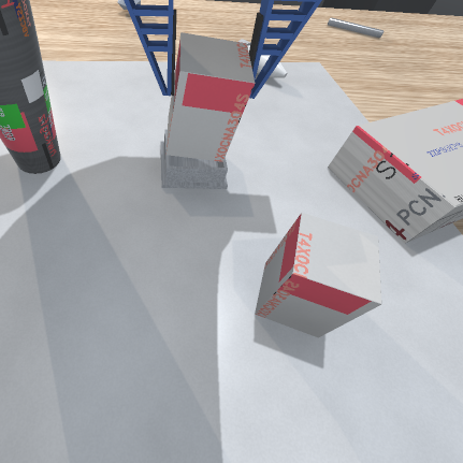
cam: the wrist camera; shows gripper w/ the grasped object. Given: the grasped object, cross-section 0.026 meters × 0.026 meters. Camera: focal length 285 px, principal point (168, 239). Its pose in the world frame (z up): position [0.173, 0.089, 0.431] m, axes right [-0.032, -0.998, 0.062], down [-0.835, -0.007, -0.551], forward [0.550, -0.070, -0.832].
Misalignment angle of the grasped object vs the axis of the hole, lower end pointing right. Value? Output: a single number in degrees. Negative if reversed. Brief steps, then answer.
Lower end at (194, 138)
30 mm back along its center line: (211, 75)
If it were straight, that would be at (205, 72)
The difference has a component of 6.1 px right
At about 2.62 px/mm, that's 6.1 / 2.62 = 2.3 mm
Its back end leans asin(2.3 / 30) = 4° that way, so its lower end points left
Answer: -4
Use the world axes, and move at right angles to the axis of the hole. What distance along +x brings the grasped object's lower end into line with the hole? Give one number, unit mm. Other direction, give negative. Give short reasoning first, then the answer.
Move right ≈ 1.0 mm, along [-0.19, -0.98, 0.00]
Move farther from the camera ≈ 12.9 mm, along [0.98, -0.19, 0.00]
x: 1.0 × -0.19 + 12.9 × 0.98 = 12.5 mm
Answer: +12.5
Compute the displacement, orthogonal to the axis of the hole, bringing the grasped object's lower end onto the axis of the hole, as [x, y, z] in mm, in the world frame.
[12.5, -3.4, 0.0]
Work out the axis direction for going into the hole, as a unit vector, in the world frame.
[0.00, 0.00, -1.00]
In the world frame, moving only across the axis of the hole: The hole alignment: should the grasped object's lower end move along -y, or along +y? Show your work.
Move right ≈ 1.0 mm, along [-0.19, -0.98, 0.00]
Move farther from the camera ≈ 12.9 mm, along [0.98, -0.19, 0.00]
y: 1.0 × -0.98 + 12.9 × -0.19 = -3.4 mm
Answer: -y
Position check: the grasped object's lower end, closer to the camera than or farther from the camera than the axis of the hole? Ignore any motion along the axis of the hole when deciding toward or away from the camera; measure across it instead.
closer
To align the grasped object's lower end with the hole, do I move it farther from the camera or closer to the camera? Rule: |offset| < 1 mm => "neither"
farther
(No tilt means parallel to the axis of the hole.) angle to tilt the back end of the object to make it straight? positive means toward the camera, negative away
-3°
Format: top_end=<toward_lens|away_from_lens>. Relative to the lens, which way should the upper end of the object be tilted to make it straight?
top_end=away_from_lens
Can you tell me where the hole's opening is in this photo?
(194, 148)
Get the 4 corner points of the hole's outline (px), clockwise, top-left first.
(167, 131), (217, 132), (224, 167), (169, 166)
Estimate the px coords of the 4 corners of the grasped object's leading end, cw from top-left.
(168, 117), (219, 124), (223, 162), (166, 155)
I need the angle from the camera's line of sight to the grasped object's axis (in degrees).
51°
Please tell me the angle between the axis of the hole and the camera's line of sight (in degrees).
52°
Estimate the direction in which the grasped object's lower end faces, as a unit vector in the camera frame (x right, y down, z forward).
[-0.13, 0.49, 0.86]
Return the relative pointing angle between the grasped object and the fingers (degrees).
14°
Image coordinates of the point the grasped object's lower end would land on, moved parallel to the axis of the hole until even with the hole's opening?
(190, 164)
